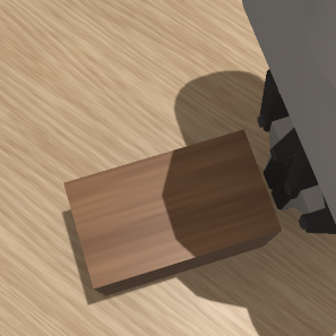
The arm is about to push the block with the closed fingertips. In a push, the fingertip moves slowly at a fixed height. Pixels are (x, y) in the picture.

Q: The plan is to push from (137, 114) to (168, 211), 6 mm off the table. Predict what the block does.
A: It slides along with almost no turn.
